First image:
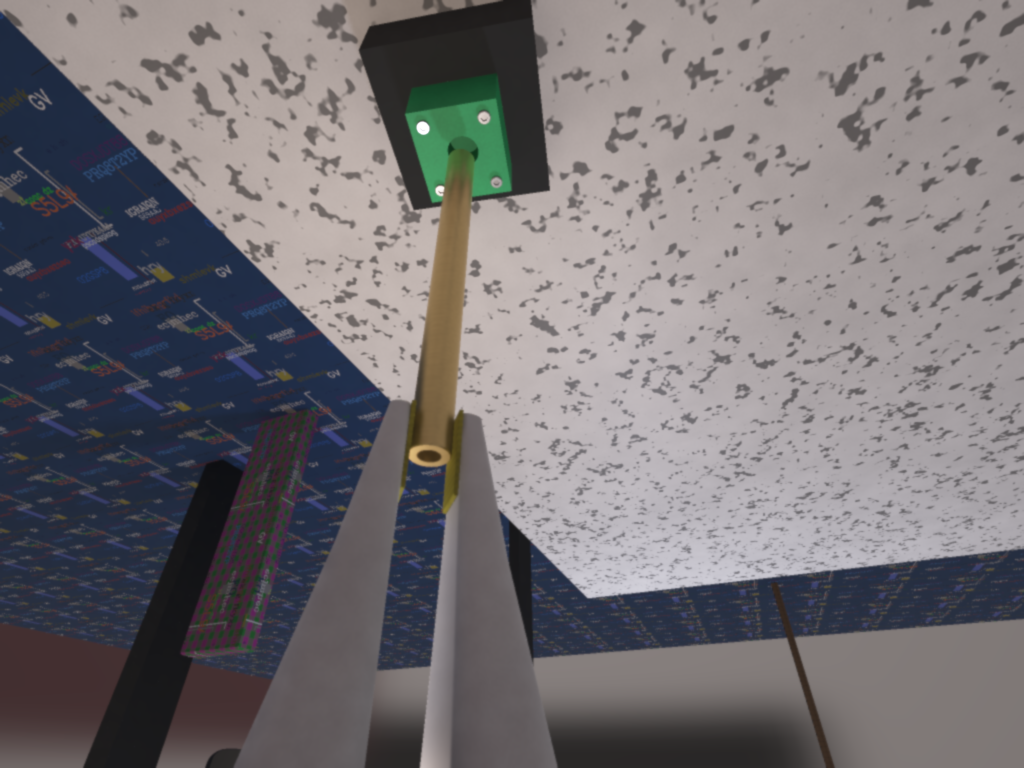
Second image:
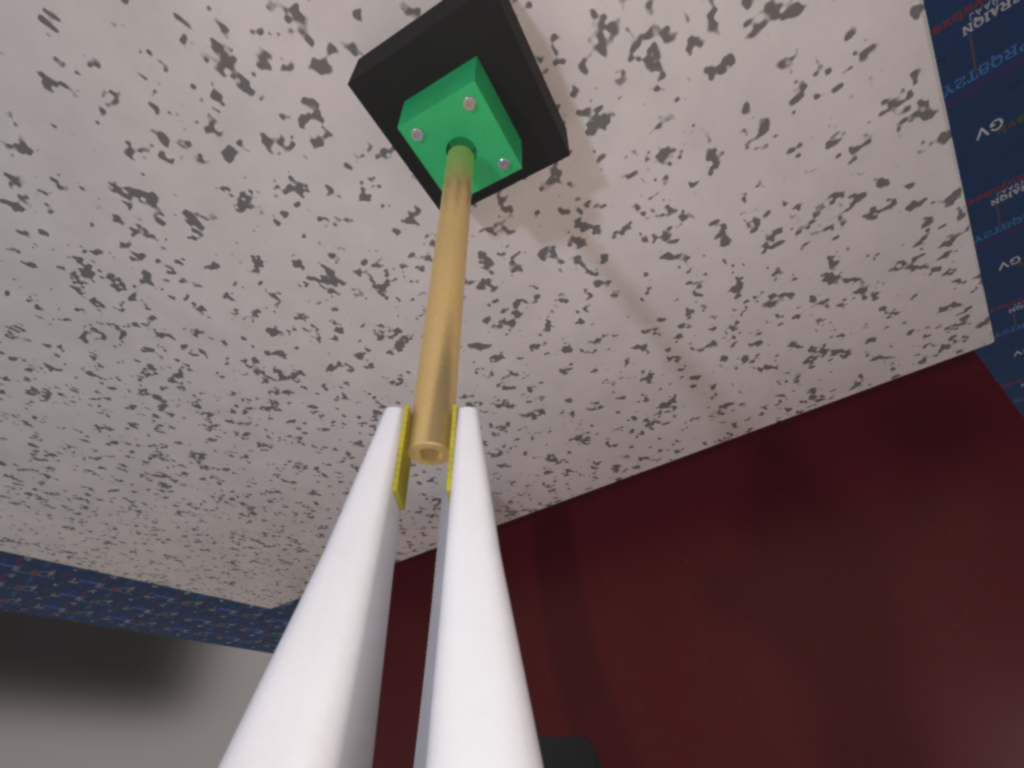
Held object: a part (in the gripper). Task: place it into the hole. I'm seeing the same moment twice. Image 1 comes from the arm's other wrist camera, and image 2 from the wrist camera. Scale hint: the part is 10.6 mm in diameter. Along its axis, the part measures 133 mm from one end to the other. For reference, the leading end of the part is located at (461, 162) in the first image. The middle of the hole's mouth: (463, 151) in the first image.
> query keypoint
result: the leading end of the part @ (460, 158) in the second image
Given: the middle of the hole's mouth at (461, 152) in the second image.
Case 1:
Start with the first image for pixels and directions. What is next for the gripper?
Move the part 0.0008 m toward the camera. Then slide it straight in.
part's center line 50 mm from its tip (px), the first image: (452, 239)
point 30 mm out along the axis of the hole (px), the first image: (458, 193)
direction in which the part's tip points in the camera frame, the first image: [0.00, -0.80, 0.61]
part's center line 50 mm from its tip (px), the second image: (452, 236)
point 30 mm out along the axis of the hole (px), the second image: (456, 194)
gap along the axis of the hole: 0.0065 m
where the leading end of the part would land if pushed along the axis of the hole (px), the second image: (461, 150)
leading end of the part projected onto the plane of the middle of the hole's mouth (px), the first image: (462, 153)
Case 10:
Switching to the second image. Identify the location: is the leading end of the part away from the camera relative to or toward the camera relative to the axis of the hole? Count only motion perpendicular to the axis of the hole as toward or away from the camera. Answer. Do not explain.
toward
